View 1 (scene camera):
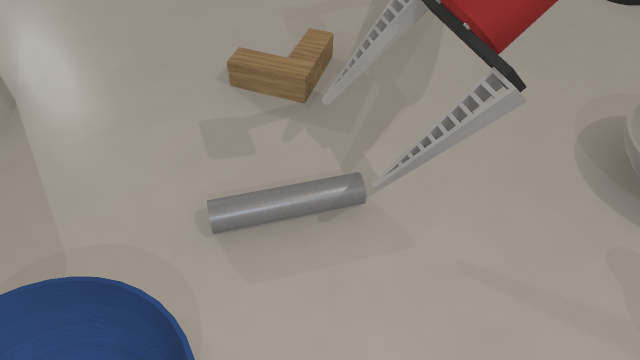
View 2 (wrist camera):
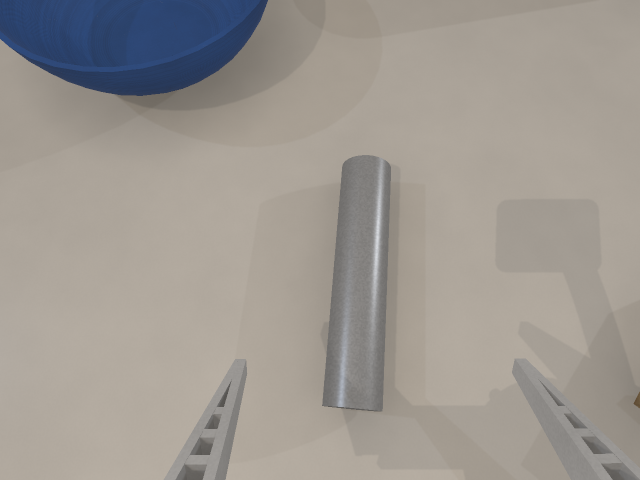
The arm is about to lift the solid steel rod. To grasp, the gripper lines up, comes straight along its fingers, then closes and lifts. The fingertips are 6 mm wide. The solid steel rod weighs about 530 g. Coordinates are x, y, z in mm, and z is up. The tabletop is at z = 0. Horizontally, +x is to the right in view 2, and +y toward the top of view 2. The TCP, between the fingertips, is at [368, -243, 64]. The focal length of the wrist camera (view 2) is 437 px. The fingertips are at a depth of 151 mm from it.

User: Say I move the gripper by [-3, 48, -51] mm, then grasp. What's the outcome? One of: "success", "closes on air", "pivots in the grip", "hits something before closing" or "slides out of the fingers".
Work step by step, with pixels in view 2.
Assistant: Open fingertips: [263, 276] and [449, 276]
Their height above the table: 13 mm
Way in: clear.
The fingers overlap it by 22 mm from their tips.
Width at the pads: 26 mm
Once gripped, the pads press on it about 5° from head-on.
Weight: about 530 g
Center of mass: [360, 276]
The pads can hold that.
Answer: success
